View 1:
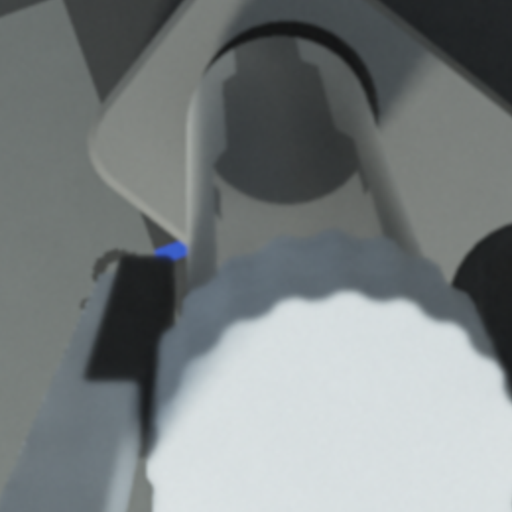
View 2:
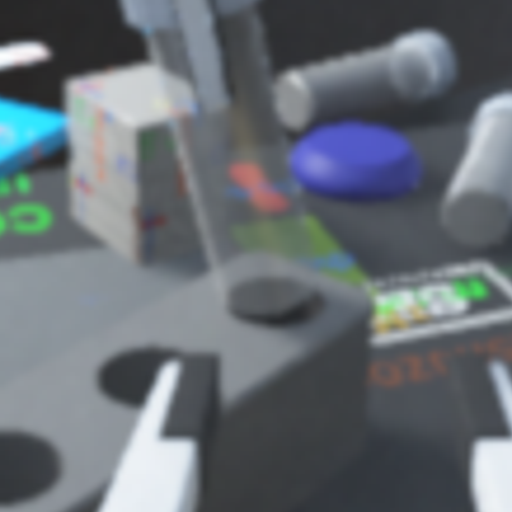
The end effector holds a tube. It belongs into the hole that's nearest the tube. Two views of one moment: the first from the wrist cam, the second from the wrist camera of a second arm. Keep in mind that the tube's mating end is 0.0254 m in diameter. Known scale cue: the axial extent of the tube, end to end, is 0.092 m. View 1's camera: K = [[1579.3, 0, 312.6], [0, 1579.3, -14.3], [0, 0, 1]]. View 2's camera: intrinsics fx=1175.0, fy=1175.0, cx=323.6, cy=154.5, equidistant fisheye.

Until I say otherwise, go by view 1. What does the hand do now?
Swing the tube's tail end 3 deg left and 14 deg up in the image, pivoting on its tip. Move the tube 1 mm right and 1 mm up in the image. Then guide it straight in.
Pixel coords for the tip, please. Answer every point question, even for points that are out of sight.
(278, 122)
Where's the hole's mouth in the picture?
(286, 112)
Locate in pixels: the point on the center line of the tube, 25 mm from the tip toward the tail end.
(289, 185)
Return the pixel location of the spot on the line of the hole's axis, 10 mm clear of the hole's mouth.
(287, 117)
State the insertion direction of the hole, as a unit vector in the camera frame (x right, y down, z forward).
[-0.03, 0.01, 1.00]
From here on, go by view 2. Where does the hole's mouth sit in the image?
(274, 301)
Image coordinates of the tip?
(270, 289)
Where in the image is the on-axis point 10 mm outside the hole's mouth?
(275, 267)
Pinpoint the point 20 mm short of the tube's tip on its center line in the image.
(253, 222)
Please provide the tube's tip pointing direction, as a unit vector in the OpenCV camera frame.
[0.19, 0.88, 0.43]
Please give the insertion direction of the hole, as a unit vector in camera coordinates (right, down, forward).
[-0.05, 0.92, 0.39]
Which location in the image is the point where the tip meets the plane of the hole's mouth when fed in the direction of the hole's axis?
(270, 299)
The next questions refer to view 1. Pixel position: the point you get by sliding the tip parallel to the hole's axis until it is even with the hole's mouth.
(278, 120)
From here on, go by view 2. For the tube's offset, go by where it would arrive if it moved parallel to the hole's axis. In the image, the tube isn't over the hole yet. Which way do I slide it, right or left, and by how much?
Right, 1 mm
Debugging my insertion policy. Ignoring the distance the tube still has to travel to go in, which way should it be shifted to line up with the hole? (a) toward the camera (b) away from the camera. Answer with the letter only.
a
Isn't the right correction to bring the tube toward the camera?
Yes
